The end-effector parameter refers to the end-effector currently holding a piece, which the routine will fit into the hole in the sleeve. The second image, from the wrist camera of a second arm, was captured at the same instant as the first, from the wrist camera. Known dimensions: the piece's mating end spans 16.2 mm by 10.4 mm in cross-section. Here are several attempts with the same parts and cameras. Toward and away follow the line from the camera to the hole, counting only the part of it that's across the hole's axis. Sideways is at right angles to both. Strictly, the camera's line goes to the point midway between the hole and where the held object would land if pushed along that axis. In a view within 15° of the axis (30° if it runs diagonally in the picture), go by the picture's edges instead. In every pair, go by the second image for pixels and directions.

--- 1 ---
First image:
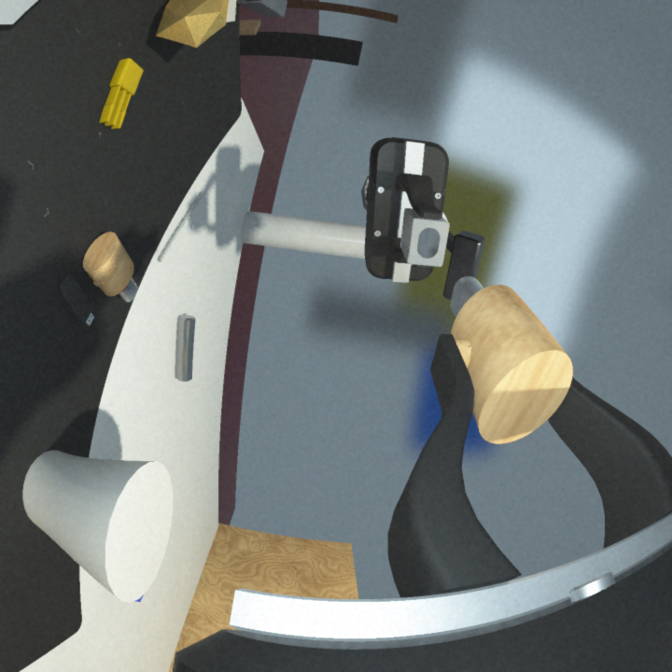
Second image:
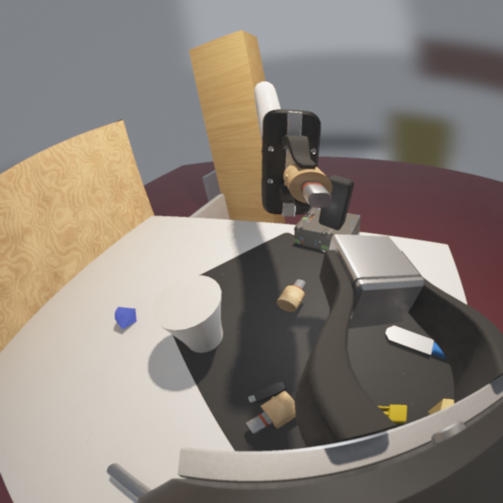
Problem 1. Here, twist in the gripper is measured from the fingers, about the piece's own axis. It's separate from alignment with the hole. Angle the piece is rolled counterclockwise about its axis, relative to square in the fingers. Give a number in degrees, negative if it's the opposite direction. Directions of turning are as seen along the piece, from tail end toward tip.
0
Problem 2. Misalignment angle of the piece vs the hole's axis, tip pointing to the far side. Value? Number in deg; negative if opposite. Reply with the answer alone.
0
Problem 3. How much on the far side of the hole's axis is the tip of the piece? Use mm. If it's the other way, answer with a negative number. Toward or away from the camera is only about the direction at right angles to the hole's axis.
0.0
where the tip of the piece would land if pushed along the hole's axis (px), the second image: x=356, y=256

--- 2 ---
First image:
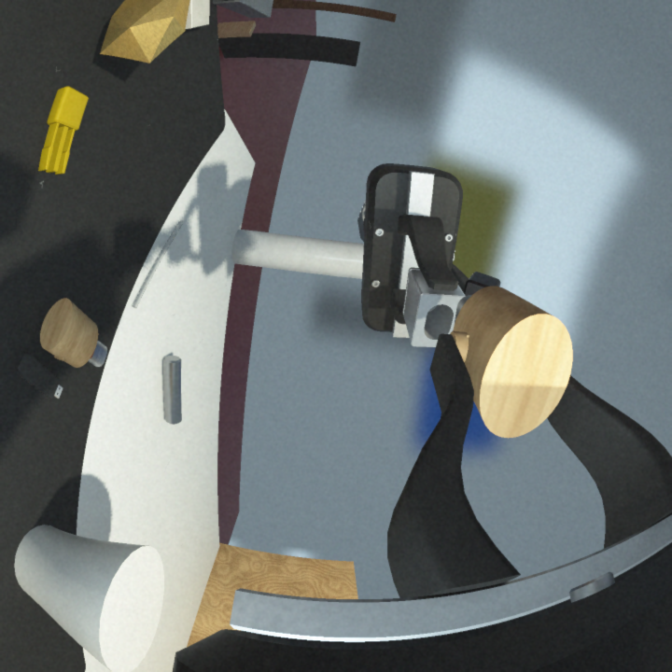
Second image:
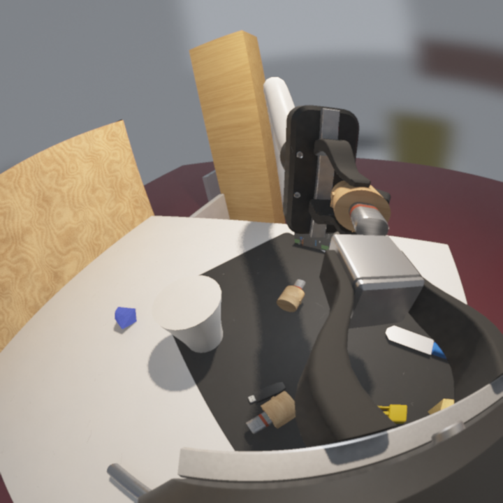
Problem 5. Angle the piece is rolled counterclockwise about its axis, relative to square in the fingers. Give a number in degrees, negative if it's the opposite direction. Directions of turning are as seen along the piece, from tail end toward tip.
-1
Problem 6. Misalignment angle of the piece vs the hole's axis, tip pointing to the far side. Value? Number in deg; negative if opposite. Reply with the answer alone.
-14
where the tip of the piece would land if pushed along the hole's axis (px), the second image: x=382, y=241

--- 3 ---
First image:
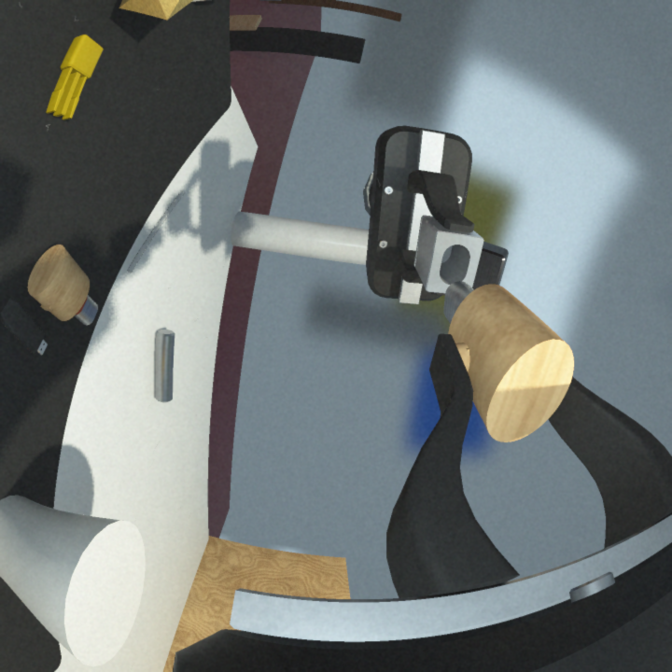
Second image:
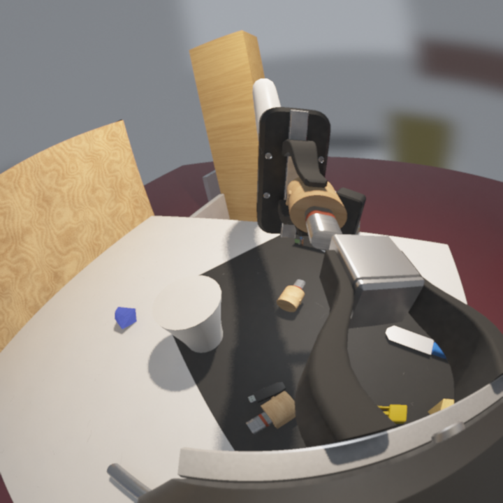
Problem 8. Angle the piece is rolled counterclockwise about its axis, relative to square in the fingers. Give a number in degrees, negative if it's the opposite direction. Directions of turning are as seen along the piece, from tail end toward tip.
6
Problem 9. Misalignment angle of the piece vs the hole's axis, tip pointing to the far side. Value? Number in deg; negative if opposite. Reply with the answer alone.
0
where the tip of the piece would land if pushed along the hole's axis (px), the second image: x=337, y=260

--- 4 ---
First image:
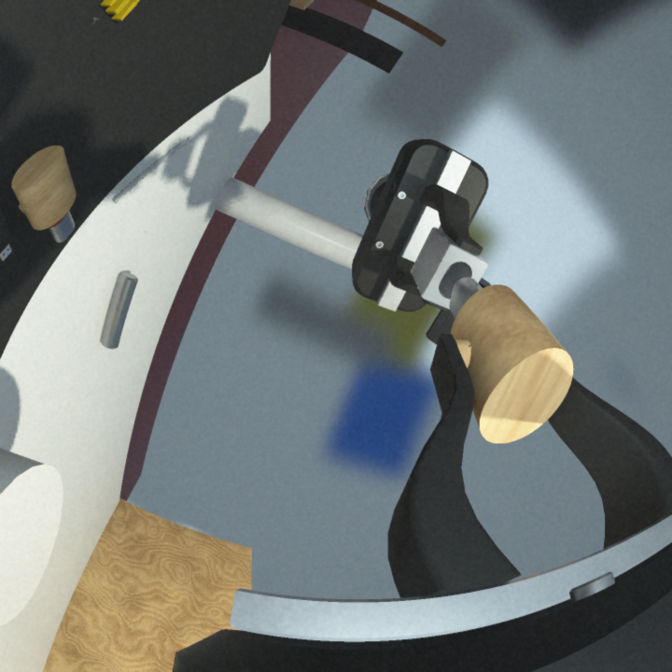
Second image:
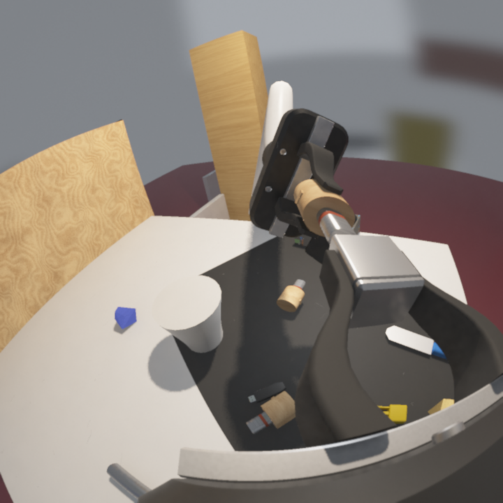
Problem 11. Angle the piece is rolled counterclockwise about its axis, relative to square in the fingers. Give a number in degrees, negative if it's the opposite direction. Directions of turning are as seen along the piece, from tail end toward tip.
0
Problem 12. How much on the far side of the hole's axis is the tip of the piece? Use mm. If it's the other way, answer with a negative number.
1.7
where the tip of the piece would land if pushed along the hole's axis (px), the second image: x=355, y=260
